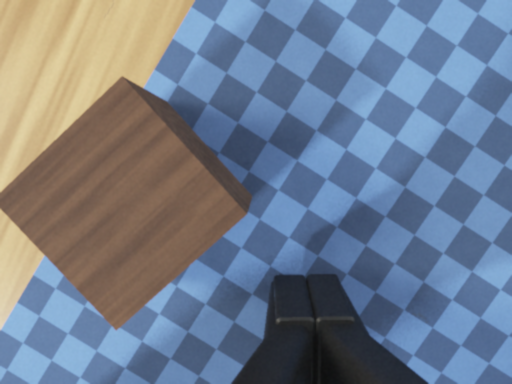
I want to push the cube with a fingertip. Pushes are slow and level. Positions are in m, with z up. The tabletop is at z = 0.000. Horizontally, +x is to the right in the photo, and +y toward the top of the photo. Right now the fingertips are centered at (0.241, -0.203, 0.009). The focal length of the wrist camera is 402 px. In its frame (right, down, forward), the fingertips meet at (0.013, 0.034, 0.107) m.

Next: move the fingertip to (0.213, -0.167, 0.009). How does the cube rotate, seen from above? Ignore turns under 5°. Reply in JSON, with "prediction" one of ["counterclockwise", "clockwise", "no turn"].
{"prediction": "counterclockwise"}

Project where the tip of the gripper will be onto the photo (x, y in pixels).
(200, 182)

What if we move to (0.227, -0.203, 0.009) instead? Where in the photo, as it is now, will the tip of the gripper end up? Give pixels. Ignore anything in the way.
(252, 317)
